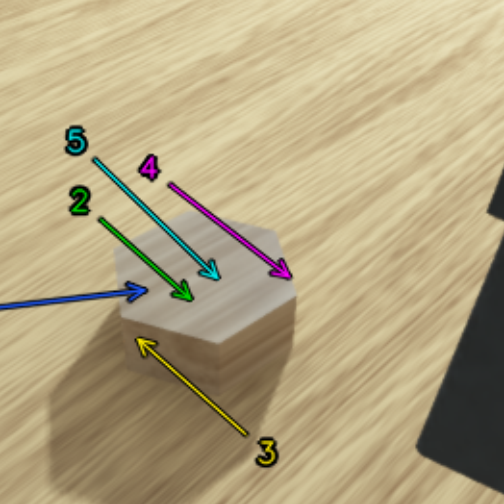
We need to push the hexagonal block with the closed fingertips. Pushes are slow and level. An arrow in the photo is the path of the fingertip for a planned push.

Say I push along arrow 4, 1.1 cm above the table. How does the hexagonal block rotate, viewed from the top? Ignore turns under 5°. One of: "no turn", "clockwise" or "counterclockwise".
clockwise
